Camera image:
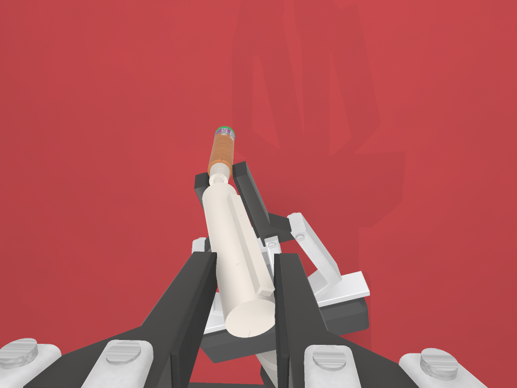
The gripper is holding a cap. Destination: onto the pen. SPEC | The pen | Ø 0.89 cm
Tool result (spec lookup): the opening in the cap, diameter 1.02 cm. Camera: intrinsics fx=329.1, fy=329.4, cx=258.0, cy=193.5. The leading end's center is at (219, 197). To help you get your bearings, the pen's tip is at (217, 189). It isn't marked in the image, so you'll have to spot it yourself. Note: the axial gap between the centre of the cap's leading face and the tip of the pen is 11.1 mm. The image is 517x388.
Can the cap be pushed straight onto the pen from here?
No. Tilt the cap's tail end 11° left, pivoting on its leading end. Shift the cap 1 mm left and 3 mm farther from the camera. Then slide it straight on.
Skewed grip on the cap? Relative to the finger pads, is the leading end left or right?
Left
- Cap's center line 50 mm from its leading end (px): (247, 299)
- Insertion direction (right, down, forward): [-0.04, -0.48, 0.88]
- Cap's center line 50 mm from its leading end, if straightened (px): (207, 297)
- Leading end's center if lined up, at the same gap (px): (215, 203)
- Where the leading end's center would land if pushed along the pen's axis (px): (221, 184)
